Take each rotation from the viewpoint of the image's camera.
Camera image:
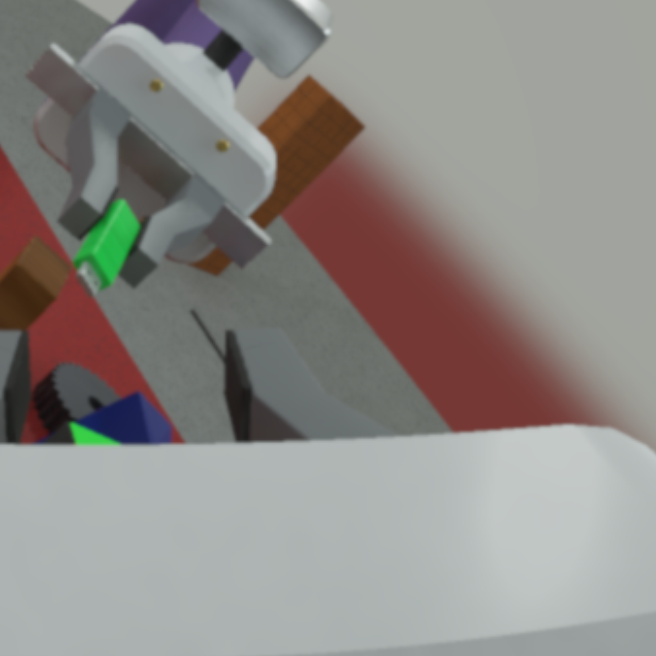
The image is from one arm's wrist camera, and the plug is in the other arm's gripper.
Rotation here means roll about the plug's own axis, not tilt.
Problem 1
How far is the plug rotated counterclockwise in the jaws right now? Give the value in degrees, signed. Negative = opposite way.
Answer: -18
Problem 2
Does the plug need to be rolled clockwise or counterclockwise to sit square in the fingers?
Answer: Counterclockwise
